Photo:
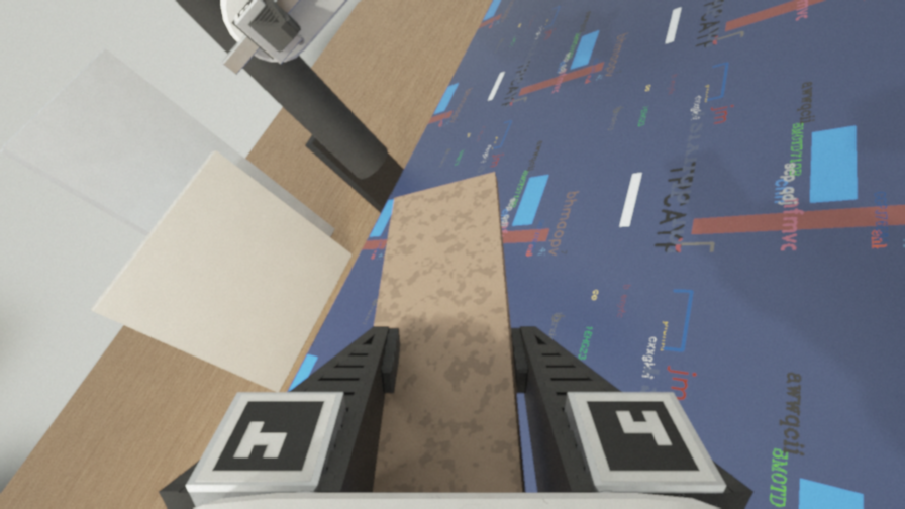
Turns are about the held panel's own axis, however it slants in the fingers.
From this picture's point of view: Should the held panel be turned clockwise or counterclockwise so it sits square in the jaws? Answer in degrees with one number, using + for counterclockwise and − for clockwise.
-18

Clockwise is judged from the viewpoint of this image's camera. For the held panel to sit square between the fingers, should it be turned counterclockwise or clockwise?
clockwise

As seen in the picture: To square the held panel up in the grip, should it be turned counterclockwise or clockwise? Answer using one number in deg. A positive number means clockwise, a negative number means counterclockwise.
18
